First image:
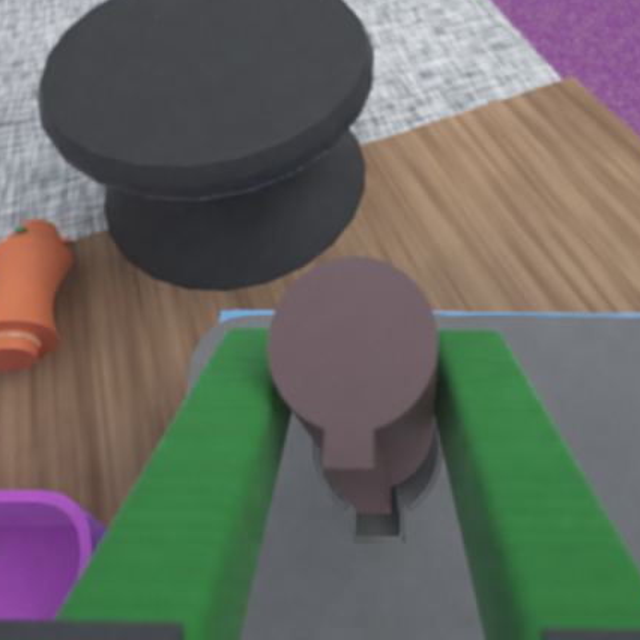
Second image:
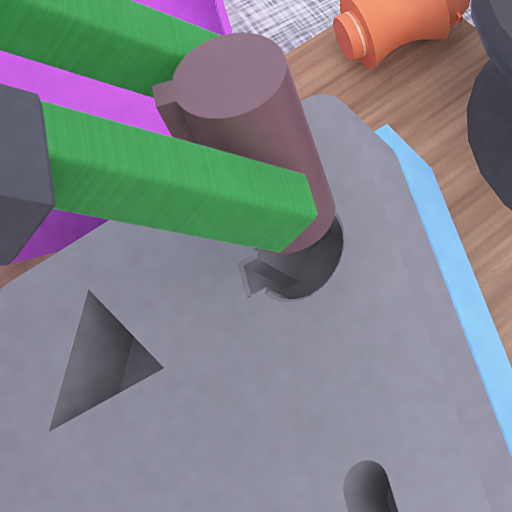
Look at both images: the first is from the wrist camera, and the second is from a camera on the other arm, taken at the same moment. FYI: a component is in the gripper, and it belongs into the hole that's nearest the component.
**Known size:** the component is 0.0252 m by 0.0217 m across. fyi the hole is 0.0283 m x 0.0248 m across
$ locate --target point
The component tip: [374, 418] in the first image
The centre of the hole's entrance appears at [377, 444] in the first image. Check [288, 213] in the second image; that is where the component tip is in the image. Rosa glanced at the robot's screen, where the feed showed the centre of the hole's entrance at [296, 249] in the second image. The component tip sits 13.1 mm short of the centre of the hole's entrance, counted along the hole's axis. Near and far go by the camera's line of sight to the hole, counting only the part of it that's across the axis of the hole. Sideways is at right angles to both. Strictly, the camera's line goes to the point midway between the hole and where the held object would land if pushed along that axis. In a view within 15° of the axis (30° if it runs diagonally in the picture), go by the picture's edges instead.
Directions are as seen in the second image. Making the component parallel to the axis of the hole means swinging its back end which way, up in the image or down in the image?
Down

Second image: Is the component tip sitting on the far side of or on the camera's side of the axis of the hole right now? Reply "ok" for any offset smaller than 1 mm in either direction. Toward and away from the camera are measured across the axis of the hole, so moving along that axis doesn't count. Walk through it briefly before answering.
Tip at [288, 213], hole at [296, 249]
Gap along the axis ≈ 13.1 mm
Pushed straight in, it lands at [318, 233]
Its miss has a component of 10.0 px towards the camera
Scale that way ≈ 3.22 px/mm
Offset = 10.0 / 3.22 = 3.1 mm
Final answer: Camera's side

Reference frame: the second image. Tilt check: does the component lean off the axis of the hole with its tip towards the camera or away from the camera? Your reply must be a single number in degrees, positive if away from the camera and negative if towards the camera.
8

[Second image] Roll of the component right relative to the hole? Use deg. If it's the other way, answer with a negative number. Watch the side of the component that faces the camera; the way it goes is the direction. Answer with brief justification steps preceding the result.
Across its tip, its midline runs from [235, 230] to [341, 197]
Matched to the hole, that would run from [235, 230] to [341, 197]
So it's rolled about 0°
Final answer: 0

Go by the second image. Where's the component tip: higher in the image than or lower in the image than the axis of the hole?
Higher

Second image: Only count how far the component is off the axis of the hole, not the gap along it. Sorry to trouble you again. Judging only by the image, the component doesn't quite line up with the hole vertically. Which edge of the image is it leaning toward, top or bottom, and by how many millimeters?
Top, 6.0 mm
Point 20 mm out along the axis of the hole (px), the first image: [380, 470]
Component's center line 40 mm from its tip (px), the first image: [355, 348]
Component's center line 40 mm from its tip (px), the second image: [236, 91]
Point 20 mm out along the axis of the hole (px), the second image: [247, 219]
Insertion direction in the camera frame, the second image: [0.43, 0.32, 0.84]
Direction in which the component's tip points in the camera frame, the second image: [0.12, 0.53, 0.84]
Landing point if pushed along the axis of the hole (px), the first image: [373, 407]
